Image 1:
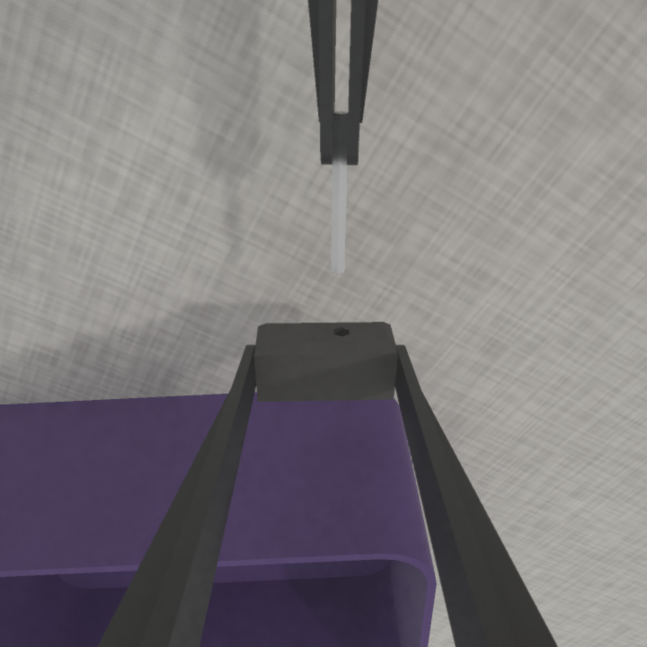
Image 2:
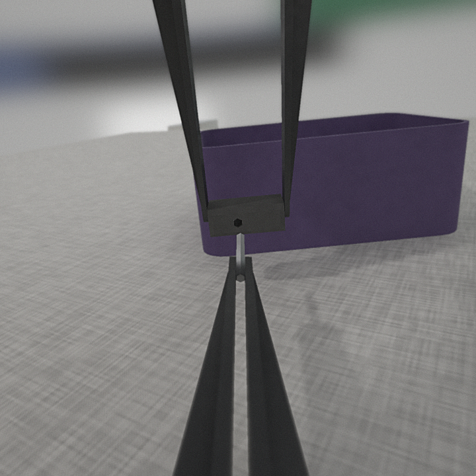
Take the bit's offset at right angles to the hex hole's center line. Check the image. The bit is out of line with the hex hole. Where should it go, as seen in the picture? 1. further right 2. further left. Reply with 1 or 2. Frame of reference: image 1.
1
